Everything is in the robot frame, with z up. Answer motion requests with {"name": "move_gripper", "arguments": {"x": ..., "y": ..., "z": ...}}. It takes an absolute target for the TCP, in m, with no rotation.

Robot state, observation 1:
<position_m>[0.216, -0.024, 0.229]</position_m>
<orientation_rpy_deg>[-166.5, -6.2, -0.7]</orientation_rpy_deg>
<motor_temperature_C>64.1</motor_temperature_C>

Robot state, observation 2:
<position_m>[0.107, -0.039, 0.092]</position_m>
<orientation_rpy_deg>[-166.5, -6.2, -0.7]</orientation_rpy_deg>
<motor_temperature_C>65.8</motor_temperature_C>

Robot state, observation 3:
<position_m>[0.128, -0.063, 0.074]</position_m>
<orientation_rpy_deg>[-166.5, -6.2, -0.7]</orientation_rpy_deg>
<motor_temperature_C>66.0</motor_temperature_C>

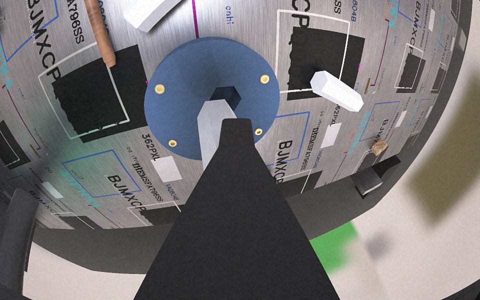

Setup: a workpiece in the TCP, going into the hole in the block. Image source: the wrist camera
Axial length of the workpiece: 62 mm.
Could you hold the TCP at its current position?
{"name": "move_gripper", "arguments": {"x": 0.128, "y": -0.063, "z": 0.074}}

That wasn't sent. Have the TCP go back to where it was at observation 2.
{"name": "move_gripper", "arguments": {"x": 0.107, "y": -0.039, "z": 0.092}}

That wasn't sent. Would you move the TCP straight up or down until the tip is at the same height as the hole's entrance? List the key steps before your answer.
Now at [0.128, -0.063, 0.074]
Move by [0.000, 0.000, -0.016]
x: 0.128 + 0.000 = 0.128
y: -0.063 + 0.000 = -0.063
z: 0.074 - 0.016 = 0.058
Final answer: {"name": "move_gripper", "arguments": {"x": 0.128, "y": -0.063, "z": 0.058}}
